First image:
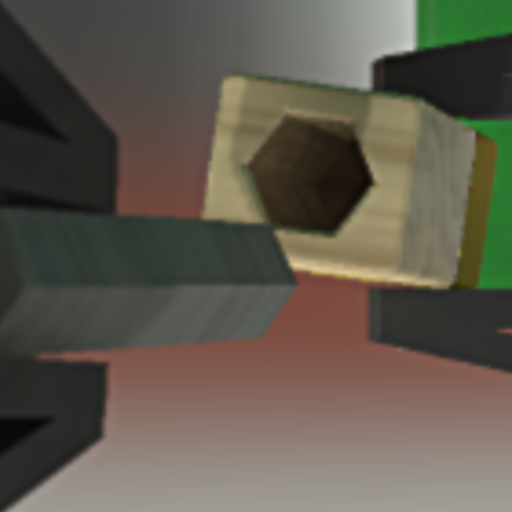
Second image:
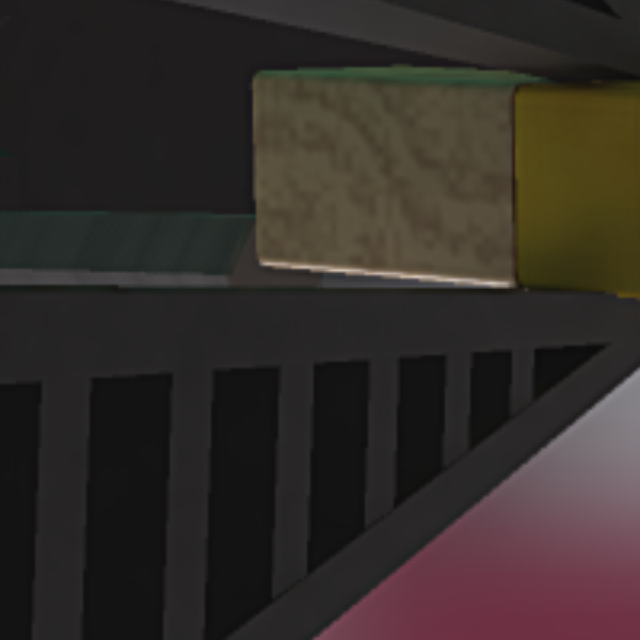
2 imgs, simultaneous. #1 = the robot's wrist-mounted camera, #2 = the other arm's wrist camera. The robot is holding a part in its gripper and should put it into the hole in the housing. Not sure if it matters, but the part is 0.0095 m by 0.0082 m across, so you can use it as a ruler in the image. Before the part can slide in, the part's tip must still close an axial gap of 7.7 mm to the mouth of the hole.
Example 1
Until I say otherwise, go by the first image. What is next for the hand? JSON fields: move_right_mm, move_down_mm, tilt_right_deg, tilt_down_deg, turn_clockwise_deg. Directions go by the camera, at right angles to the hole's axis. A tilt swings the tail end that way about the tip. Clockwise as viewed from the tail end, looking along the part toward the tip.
{"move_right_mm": 3.4, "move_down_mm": -8.3, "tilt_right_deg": 2, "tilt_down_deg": -3, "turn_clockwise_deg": 2}
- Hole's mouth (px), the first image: [309, 173]
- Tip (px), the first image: [235, 278]
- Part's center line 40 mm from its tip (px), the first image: [30, 279]
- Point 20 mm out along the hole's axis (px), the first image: [238, 148]
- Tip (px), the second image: [280, 271]
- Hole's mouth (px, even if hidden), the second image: [333, 162]
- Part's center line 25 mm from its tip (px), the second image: [42, 264]
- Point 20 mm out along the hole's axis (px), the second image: [127, 148]
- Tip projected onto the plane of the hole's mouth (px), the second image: [360, 278]
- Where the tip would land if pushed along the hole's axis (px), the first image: [262, 283]

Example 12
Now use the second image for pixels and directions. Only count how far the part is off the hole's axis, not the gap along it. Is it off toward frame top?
No

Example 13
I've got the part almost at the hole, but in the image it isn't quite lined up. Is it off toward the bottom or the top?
bottom
